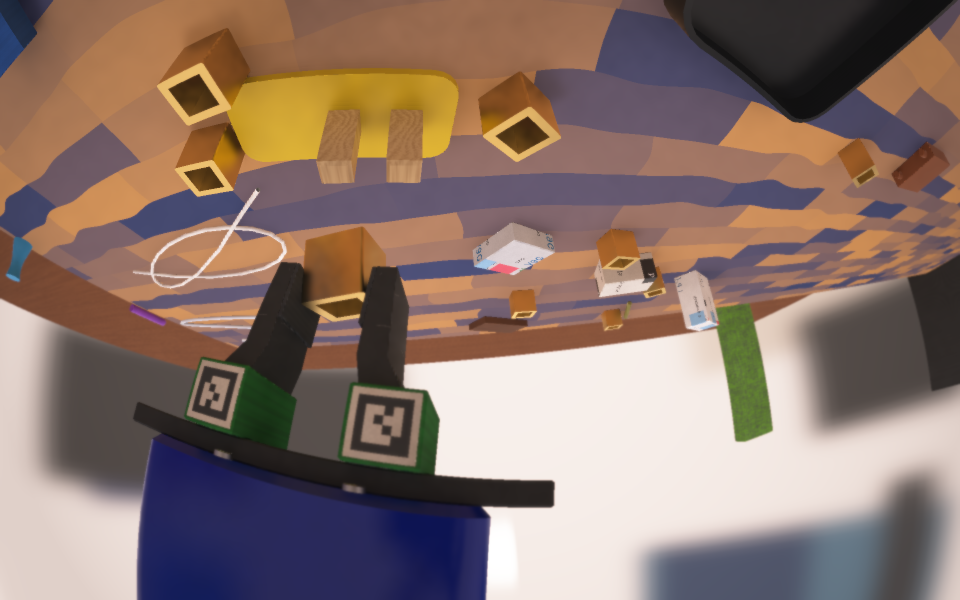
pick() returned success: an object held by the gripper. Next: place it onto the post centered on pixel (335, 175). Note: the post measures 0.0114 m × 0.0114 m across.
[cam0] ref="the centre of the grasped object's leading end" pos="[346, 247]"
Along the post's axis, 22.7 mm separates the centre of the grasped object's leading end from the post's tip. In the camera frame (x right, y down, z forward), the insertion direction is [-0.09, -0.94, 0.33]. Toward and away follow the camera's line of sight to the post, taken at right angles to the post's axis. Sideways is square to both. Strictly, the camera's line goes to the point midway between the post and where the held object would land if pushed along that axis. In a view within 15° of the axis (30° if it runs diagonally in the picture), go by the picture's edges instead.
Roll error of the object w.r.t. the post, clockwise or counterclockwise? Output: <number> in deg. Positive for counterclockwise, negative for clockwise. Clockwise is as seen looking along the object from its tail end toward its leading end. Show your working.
Across its leading end, its midline runs from [319, 253] to [375, 241]
Matched to the post, that would run from [316, 249] to [377, 245]
So it's rolled about 18° counterclockwise
Final answer: +18
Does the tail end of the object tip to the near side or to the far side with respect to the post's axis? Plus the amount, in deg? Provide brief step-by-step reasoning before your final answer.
Leading end at [346, 247]
10 mm back along its center line: [346, 276]
If it were straight, that would be at [345, 277]
The difference has a component of 0.3 px to the near side
At about 1.3 px/mm, that's 0.3 / 1.3 = 0.2 mm
Its tail end leans asin(0.2 / 10) = 1° that way, so its leading end points to the far side
Final answer: 1° to the near side
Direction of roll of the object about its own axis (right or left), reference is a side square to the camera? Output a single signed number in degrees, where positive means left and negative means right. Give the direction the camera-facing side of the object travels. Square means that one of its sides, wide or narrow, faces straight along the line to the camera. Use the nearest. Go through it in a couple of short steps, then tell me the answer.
Across its leading end, its midline runs from [319, 253] to [375, 241]
Square to the camera, that would run from [316, 246] to [377, 248]
So it's rolled about 26° left
Final answer: +26
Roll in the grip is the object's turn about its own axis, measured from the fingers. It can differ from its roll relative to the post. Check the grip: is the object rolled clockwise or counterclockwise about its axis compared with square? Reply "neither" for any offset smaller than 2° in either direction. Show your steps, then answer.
Across its leading end, its midline runs from [319, 253] to [375, 241]
Square in the fingers, that would run from [318, 251] to [377, 242]
So it's rolled about 7° counterclockwise
Final answer: Counterclockwise
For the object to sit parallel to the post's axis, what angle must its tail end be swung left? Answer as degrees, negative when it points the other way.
+2
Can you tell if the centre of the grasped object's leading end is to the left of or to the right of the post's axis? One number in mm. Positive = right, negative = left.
+6.5
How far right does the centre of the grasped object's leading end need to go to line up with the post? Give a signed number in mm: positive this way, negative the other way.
-6.5
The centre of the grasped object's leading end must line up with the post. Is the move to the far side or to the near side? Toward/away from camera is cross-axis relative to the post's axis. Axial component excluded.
Near side
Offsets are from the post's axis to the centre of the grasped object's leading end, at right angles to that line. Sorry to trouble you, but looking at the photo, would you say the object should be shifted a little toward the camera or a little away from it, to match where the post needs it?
toward
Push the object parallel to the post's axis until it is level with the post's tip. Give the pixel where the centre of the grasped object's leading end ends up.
[352, 188]
